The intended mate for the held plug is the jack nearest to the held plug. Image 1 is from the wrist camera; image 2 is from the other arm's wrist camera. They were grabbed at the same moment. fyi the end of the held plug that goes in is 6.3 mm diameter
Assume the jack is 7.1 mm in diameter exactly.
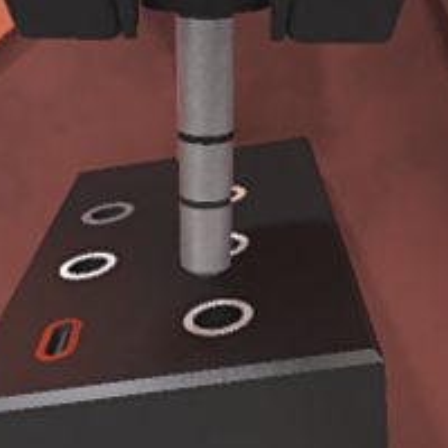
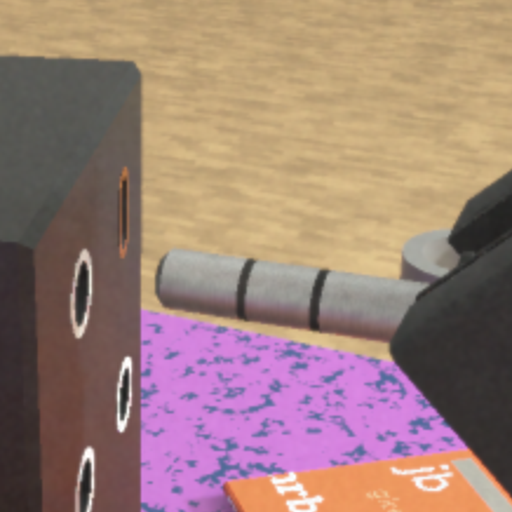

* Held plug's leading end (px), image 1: (205, 268)
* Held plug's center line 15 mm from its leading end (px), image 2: (302, 298)
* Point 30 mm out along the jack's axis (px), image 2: (370, 316)
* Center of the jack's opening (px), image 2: (81, 294)
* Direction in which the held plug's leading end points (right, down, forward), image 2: [-0.91, -0.17, 0.38]
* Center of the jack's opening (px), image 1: (218, 316)
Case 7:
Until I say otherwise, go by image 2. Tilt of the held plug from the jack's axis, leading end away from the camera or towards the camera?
Away
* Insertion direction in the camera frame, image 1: [0.16, 0.82, 0.55]
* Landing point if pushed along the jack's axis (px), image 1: (216, 326)
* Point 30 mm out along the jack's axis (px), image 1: (175, 88)
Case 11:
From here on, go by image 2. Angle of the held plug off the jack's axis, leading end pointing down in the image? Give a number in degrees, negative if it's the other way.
-4
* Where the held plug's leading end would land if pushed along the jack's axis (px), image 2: (81, 271)
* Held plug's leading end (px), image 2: (161, 277)
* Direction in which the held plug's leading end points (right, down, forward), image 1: [-0.01, 0.83, 0.56]
